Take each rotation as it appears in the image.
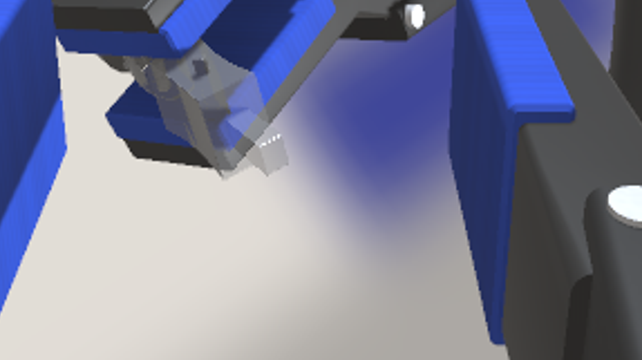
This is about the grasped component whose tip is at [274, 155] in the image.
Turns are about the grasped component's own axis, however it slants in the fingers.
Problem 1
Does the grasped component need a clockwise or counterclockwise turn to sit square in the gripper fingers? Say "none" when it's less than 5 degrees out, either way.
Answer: counterclockwise

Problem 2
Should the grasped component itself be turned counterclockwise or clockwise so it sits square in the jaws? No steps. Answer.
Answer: counterclockwise
